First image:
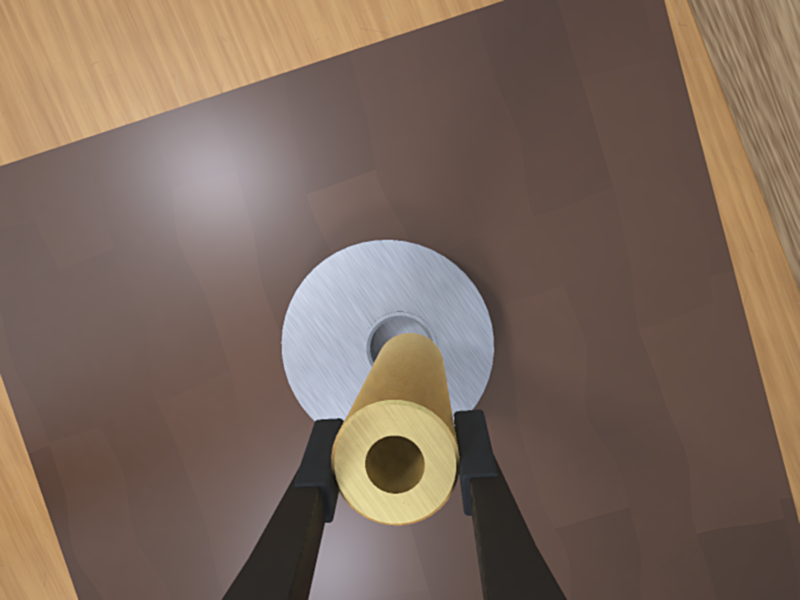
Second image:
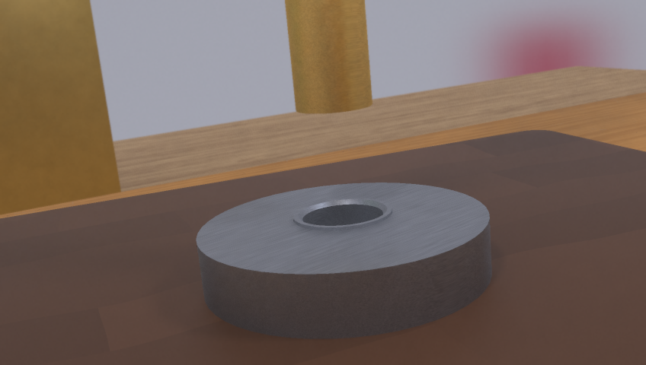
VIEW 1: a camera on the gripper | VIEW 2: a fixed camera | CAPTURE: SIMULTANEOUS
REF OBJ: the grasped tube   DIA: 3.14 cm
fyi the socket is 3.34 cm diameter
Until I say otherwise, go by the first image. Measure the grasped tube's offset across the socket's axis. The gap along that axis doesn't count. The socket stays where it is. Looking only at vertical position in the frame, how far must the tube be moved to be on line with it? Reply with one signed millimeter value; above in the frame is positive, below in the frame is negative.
+0.7 mm

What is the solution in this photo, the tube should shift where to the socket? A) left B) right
A

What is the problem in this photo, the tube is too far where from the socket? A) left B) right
B

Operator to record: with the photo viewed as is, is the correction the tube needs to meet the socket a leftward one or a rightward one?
Leftward
